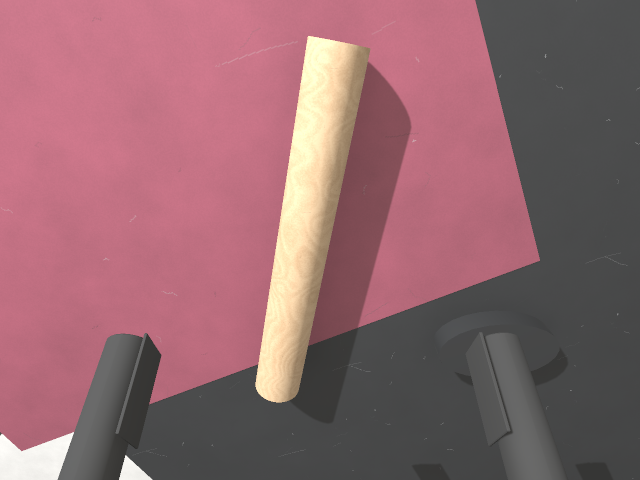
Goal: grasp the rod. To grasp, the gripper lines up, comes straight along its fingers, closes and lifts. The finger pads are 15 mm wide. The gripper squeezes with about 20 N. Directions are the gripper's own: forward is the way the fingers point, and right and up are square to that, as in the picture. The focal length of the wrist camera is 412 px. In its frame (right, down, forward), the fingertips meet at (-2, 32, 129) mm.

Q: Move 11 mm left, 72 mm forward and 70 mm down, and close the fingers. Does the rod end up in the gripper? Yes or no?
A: Yes

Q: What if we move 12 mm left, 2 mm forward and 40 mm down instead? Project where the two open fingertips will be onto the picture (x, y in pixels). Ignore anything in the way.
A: (154, 385) and (409, 384)

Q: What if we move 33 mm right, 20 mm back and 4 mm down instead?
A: (256, 415) and (596, 413)

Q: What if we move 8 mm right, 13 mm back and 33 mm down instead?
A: (197, 420) and (476, 418)

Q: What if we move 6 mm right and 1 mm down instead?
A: (176, 345) and (490, 344)

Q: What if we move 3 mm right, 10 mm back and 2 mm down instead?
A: (159, 377) and (488, 376)

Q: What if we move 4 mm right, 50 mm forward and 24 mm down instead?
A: (209, 262) and (437, 261)
